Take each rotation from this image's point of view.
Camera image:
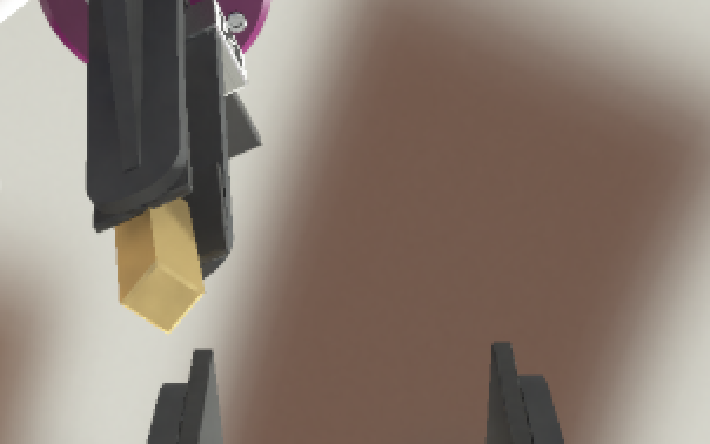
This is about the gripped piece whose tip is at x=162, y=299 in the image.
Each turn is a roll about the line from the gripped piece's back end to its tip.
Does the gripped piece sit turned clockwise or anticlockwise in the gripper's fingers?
anticlockwise

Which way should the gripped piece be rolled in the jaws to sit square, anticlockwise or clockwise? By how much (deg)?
clockwise, 24°
